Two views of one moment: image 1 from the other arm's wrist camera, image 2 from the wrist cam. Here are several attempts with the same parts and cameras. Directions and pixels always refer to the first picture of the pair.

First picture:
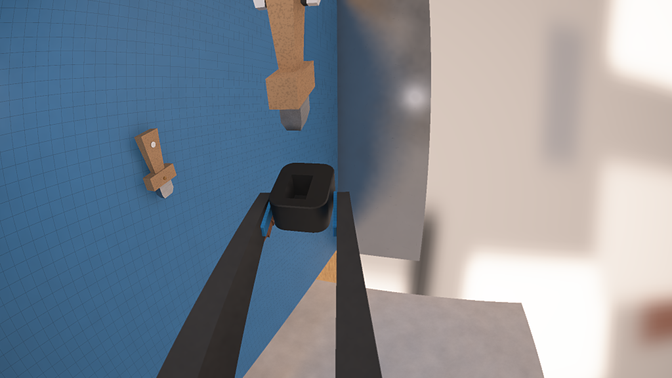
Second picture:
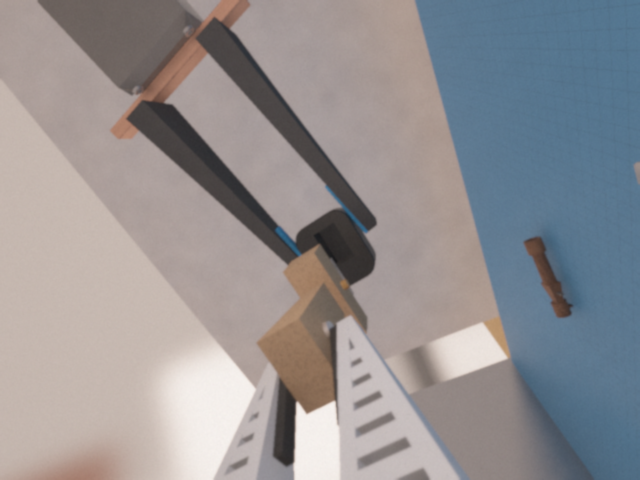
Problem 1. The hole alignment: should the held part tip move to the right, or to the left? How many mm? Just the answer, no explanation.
Left, 3 mm
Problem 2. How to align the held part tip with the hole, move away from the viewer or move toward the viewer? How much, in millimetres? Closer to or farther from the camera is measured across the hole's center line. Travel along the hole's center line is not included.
Toward, 8 mm
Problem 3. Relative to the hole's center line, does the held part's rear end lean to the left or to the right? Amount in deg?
Right, 1 degree
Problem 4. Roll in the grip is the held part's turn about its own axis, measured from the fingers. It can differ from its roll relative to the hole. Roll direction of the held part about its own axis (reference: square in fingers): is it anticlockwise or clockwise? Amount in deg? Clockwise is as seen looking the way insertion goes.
Clockwise, 1 degree
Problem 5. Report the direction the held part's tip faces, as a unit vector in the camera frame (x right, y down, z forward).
[0.03, 0.81, 0.59]

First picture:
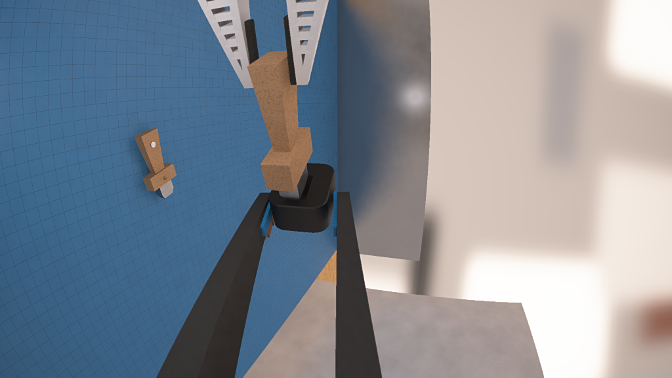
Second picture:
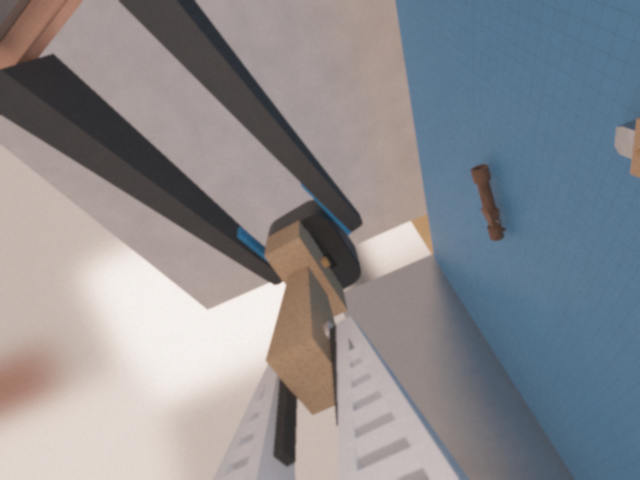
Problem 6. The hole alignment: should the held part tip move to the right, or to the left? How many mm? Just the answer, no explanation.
Right, 2 mm
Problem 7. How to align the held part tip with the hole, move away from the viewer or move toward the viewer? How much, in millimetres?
Away, 5 mm
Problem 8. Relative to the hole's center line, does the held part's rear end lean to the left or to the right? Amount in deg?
Left, 1 degree
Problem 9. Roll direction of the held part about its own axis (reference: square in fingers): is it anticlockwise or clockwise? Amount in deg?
Clockwise, 6 degrees
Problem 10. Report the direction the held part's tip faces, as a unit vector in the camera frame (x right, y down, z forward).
[0.06, 0.77, 0.63]

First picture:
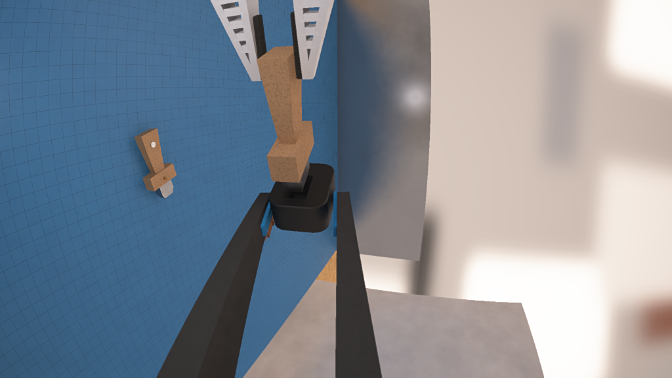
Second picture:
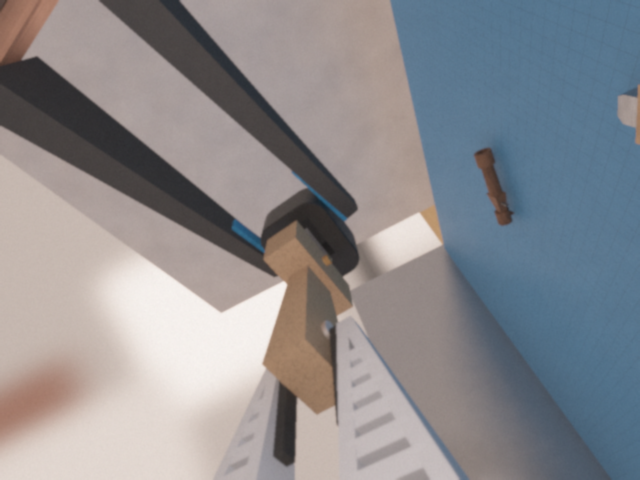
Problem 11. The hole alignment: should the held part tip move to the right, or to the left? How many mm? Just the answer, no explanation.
0 mm
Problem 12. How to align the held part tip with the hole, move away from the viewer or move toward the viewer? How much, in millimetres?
0 mm
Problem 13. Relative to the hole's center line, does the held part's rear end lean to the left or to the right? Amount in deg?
0 degrees
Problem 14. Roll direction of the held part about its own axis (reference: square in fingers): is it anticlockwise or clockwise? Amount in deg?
0 degrees
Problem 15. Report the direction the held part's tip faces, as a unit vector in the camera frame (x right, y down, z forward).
[0.04, 0.77, 0.64]

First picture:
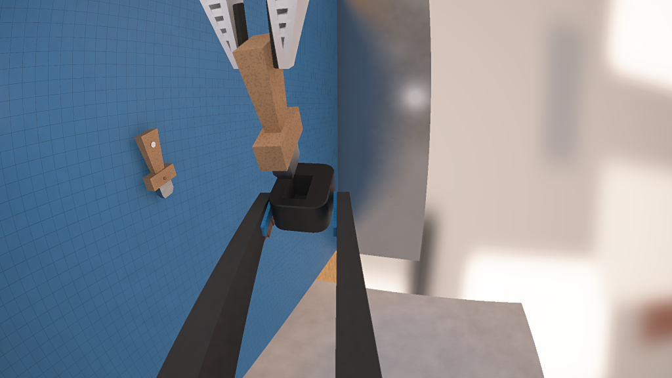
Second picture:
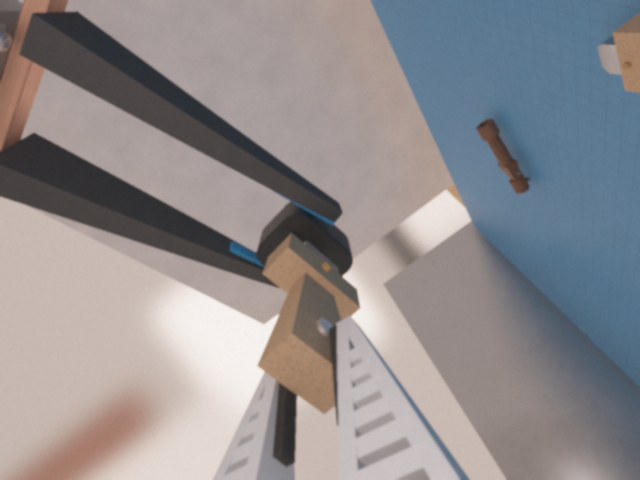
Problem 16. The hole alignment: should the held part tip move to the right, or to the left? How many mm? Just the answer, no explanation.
Right, 3 mm
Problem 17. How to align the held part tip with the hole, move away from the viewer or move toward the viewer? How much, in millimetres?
Toward, 4 mm
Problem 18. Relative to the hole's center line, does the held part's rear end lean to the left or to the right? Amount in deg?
Left, 4 degrees
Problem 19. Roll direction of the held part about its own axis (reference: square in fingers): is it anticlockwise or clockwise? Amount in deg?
Anticlockwise, 12 degrees
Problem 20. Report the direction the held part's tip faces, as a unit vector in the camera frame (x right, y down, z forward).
[0.10, 0.71, 0.69]
